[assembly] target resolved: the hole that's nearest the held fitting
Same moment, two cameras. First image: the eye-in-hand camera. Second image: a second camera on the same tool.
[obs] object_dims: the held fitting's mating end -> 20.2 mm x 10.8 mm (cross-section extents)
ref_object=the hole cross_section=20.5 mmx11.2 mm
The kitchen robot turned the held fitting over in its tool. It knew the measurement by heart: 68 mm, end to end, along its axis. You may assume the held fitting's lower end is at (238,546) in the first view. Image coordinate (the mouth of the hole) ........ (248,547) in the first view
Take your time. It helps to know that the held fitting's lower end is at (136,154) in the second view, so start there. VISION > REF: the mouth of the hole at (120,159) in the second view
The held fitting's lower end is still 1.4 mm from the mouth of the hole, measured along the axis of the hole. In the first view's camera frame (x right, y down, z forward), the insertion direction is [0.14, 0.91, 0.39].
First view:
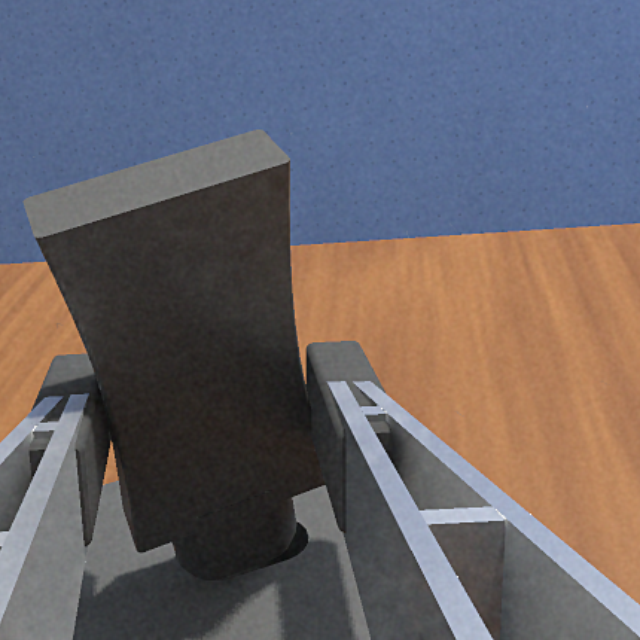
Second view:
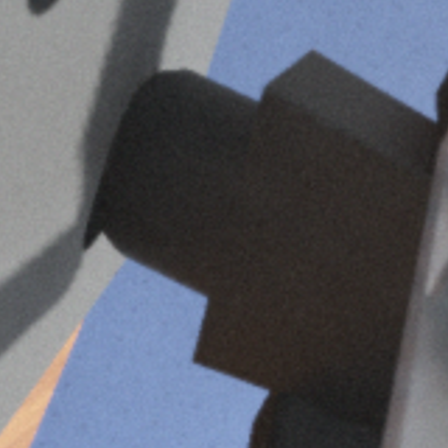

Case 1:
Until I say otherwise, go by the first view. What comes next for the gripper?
Swing the held fitting's tail end 2 deg to the right and 11 deg further from the camera, pivoting on its tip. Shift the held fitting 1.5 mm to the right and 0.9 mm further from the camera. Then slide it straight in.
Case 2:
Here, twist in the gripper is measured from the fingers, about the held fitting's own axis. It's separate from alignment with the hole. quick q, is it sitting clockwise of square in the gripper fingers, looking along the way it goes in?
no
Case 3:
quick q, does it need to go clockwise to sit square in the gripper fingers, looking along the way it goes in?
yes
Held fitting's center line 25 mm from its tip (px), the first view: (213,435)
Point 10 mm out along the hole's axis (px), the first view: (240,498)
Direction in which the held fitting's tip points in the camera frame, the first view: [0.16, 0.81, 0.56]
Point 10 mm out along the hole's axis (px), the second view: (216,200)
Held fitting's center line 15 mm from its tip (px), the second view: (273,219)
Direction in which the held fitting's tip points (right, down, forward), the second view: [-0.89, -0.40, 0.20]
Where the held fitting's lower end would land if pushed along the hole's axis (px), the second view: (122,148)
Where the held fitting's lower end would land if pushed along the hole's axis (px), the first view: (239,553)
